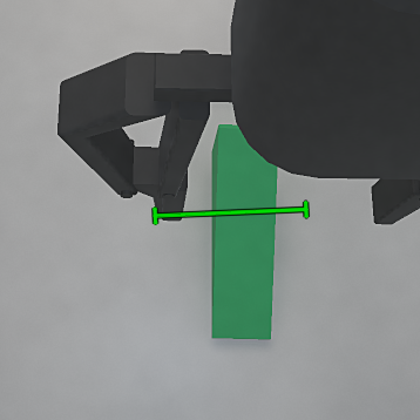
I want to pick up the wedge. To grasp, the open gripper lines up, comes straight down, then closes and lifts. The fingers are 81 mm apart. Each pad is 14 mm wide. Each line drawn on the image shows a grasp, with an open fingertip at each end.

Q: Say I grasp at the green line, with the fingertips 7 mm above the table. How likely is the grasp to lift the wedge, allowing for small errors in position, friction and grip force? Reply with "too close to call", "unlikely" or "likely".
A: likely
